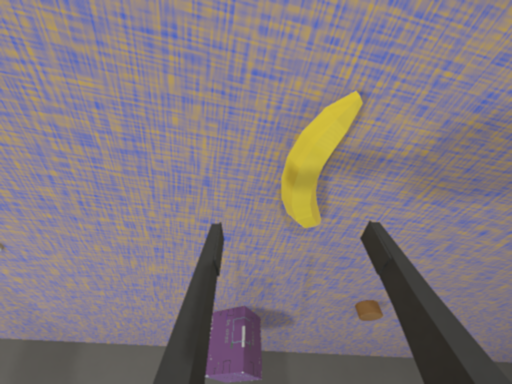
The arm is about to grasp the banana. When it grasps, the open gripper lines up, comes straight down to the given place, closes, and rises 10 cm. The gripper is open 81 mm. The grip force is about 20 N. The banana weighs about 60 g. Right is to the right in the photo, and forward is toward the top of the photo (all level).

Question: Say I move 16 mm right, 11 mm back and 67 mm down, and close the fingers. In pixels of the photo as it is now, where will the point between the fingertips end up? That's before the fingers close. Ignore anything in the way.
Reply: [299, 176]

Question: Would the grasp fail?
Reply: No.
